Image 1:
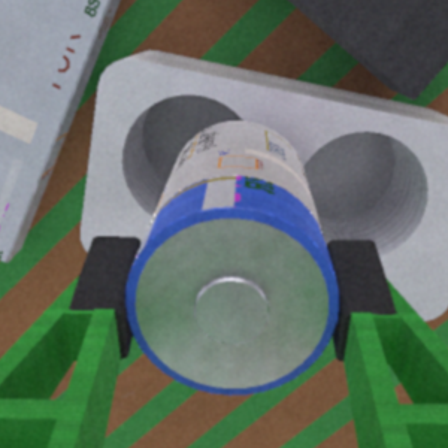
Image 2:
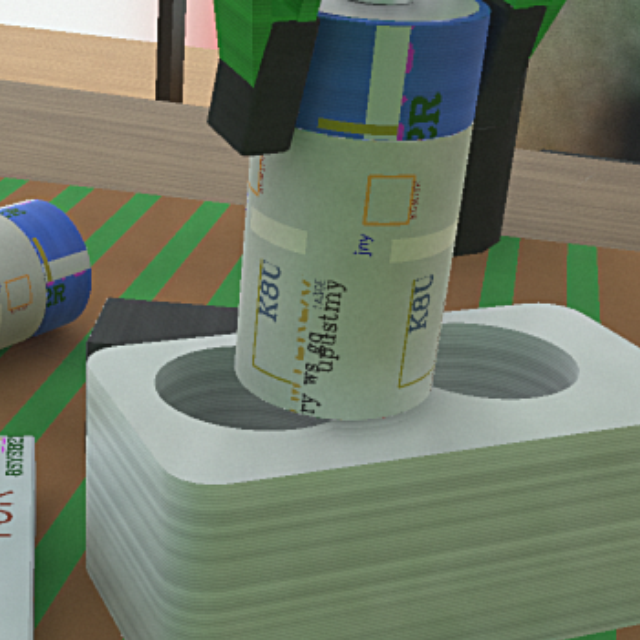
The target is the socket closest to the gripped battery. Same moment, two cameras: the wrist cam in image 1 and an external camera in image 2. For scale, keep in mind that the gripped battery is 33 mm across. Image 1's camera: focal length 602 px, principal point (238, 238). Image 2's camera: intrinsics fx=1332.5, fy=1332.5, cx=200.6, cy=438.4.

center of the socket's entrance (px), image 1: (190, 164)
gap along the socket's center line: 1.7 mm
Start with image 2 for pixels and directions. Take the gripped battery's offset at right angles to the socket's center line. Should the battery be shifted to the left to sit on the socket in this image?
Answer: Yes
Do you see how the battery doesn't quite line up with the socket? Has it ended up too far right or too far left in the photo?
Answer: It's ended up too far right.
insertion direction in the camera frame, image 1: [0.00, -0.34, 0.94]
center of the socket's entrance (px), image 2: (255, 385)
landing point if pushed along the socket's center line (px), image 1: (238, 185)
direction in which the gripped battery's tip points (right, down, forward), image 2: [-0.05, 0.87, 0.49]
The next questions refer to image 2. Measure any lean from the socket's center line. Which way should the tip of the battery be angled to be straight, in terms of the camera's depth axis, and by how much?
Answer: Toward the camera, 3°
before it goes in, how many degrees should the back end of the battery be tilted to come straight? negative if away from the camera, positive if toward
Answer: -3°
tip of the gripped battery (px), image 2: (332, 374)
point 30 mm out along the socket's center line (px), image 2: (268, 210)
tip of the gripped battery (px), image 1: (238, 186)
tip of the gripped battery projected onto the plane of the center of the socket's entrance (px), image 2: (331, 383)
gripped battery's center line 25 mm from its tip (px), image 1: (236, 223)
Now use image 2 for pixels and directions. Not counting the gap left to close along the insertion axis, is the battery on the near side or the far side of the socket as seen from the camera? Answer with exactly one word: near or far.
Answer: far
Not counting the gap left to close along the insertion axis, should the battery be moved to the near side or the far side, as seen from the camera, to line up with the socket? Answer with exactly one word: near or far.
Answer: near
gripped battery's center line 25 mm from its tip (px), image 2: (348, 232)
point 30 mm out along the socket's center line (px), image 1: (179, 198)
